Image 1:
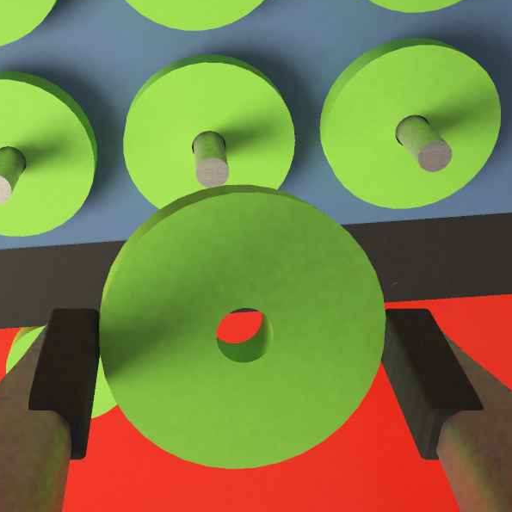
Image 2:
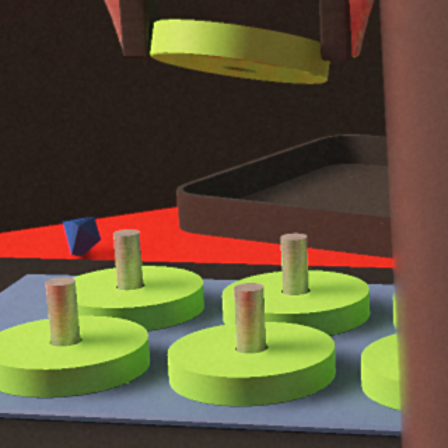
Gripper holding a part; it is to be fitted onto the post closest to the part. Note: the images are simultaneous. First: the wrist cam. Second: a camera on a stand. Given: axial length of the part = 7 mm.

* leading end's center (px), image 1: (235, 317)
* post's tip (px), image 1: (212, 173)
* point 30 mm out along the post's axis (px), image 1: (222, 244)
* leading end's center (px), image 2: (239, 69)
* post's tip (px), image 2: (248, 287)
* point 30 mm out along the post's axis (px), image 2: (242, 159)
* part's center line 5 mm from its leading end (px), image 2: (242, 46)
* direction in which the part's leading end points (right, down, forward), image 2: [-0.13, 0.99, 0.04]
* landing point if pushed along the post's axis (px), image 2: (250, 288)
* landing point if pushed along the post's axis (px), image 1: (215, 176)
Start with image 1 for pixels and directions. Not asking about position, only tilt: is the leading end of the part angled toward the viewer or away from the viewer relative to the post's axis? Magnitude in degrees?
15° away
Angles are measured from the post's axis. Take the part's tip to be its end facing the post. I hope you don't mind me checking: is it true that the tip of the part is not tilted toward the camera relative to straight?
Yes
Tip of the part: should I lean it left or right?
Right.
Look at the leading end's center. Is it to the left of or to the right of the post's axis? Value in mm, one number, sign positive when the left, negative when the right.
-1
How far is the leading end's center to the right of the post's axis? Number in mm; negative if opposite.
1
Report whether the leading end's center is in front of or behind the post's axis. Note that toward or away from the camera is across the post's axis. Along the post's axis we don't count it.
behind
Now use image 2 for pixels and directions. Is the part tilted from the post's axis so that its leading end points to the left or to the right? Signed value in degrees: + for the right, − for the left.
-10
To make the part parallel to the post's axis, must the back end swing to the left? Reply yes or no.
yes
